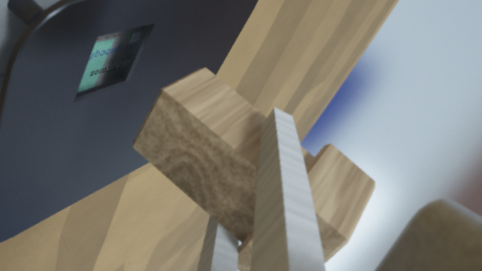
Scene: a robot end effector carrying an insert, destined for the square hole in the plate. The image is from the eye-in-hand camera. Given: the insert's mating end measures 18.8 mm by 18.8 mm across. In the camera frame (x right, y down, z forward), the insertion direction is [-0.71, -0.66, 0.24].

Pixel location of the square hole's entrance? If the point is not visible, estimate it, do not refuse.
(114, 62)
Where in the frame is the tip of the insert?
(166, 104)
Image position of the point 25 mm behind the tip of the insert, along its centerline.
(245, 171)
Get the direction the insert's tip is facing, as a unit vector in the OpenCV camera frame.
[-0.75, -0.64, 0.15]
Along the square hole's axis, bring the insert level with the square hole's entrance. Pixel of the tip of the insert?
(117, 59)
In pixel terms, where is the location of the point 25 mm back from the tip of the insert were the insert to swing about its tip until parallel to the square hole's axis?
(242, 173)
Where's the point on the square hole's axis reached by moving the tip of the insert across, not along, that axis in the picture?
(163, 107)
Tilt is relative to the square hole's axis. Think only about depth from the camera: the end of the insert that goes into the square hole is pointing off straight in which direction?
Toward the camera
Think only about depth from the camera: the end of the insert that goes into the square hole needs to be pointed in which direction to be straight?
Away from the camera
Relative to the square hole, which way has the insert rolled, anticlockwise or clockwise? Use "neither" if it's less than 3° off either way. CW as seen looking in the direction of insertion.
neither
